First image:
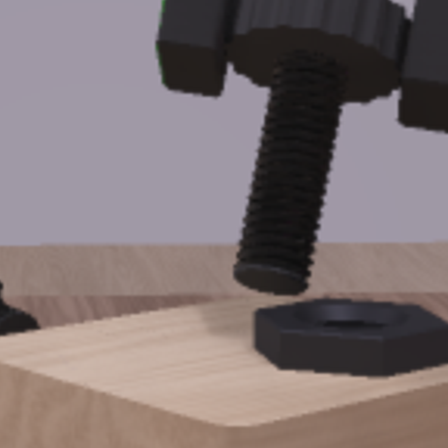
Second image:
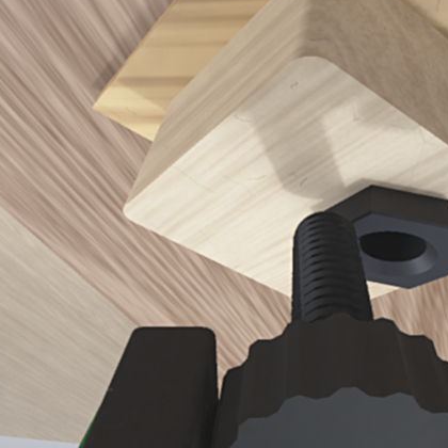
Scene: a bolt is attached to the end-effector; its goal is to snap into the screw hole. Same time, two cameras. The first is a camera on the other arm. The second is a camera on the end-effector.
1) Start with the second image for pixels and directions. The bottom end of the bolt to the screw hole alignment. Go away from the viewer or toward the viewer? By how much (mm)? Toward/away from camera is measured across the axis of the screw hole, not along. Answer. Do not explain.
9 mm away
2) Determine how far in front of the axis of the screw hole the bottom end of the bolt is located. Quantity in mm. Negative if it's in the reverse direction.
9
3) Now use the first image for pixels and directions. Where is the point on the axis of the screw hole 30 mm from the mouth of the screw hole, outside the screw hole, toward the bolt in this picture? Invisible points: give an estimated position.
[358, 111]
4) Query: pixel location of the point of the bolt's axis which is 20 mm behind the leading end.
[293, 162]
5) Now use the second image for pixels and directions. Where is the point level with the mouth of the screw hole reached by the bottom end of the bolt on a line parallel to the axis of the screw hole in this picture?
[326, 224]
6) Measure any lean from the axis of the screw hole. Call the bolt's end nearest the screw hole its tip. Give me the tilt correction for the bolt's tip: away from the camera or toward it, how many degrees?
Toward the camera, 28°
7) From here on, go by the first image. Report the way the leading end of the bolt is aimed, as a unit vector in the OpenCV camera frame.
[-0.21, 0.94, -0.28]
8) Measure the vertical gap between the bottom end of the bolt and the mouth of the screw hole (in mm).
3
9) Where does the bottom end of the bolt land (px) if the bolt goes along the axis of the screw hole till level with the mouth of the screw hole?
[269, 301]
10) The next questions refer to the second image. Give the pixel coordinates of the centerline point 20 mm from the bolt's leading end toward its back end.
[332, 318]
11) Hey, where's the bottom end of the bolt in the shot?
[325, 238]
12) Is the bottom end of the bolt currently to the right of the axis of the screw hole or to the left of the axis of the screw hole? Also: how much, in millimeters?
13 mm left
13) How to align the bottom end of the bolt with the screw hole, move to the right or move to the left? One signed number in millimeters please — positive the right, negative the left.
13
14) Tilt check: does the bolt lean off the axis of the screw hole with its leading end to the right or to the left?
left
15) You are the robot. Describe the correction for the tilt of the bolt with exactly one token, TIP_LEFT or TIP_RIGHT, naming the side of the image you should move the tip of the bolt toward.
TIP_RIGHT
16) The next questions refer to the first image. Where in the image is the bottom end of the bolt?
[269, 283]
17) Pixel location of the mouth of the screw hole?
[351, 316]
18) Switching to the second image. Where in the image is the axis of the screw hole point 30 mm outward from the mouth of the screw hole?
[394, 444]
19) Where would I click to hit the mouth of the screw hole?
[392, 254]
